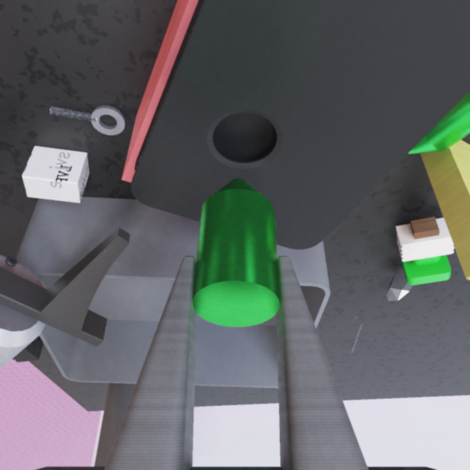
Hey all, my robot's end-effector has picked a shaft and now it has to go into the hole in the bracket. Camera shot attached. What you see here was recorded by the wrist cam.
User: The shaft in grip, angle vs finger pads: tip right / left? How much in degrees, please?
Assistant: 1 degree right

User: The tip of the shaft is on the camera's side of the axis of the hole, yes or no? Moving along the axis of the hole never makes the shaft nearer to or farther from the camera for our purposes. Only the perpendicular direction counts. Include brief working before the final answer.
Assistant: Tip at [238, 184], hole at [244, 141]
Gap along the axis ≈ 24.6 mm
Pushed straight in, it lands at [238, 135]
Its miss has a component of 5.6 px towards the camera
Scale that way ≈ 2.21 px/mm
Offset = 5.6 / 2.21 = 2.5 mm
Answer: yes

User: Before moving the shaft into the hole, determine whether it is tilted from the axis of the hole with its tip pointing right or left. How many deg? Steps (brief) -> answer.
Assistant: Tip at [238, 184]
30 mm back along its center line: [236, 258]
If it were straight, that would be at [237, 259]
The difference has a component of 1.0 px left
At about 3.56 px/mm, that's 1.0 / 3.56 = 0.3 mm
Its tail end leans asin(0.3 / 30) = 1° that way, so its tip points right
Answer: 1 degree right

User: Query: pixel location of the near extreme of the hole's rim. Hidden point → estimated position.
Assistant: [245, 114]

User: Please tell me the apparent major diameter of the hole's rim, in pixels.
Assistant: 65

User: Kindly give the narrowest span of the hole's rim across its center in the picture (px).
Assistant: 51

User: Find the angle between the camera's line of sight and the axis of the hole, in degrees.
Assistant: 40

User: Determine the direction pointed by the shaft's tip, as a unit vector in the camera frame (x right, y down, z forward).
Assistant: [0.02, -0.76, 0.65]

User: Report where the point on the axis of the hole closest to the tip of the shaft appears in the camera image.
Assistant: [245, 189]

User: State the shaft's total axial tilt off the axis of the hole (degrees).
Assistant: 1
